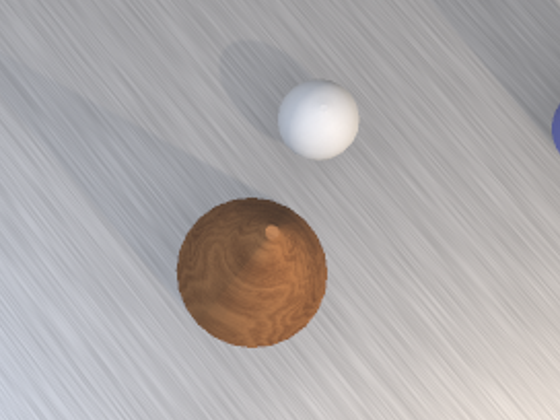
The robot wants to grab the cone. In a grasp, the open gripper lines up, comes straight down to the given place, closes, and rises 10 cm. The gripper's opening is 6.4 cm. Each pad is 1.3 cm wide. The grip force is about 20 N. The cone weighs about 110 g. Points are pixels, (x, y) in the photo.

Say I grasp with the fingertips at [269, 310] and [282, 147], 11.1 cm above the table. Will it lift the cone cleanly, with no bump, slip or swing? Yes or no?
Yes
